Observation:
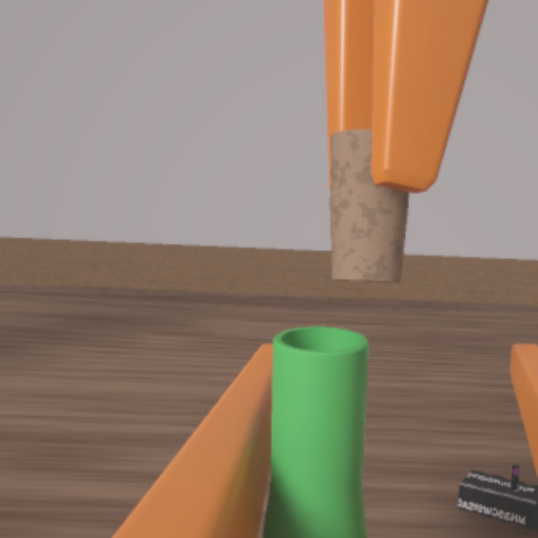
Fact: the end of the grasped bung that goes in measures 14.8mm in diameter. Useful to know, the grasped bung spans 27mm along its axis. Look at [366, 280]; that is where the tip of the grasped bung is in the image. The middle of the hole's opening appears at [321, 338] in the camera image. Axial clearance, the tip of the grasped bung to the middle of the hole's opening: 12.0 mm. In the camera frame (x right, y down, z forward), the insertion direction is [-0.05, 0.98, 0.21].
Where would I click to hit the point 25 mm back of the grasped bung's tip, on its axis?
[371, 149]
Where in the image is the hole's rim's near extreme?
[319, 350]
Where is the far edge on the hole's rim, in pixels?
[322, 328]
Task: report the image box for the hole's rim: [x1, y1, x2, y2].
[280, 328, 361, 350]
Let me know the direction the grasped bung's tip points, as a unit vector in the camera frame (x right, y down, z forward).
[-0.04, 1.00, -0.01]
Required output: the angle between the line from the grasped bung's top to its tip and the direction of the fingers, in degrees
6 degrees
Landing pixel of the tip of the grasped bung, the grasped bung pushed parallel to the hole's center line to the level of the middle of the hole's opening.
[363, 341]
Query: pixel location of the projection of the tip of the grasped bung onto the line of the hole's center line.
[323, 278]
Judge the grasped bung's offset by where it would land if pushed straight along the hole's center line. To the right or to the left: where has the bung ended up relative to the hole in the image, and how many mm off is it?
To the right, 8.2 mm
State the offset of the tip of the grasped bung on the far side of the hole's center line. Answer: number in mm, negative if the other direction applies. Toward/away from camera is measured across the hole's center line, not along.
-0.9
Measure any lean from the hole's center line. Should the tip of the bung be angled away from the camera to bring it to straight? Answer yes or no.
yes
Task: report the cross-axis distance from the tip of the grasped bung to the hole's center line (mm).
8.2 mm
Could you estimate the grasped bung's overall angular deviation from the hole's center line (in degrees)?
13 degrees
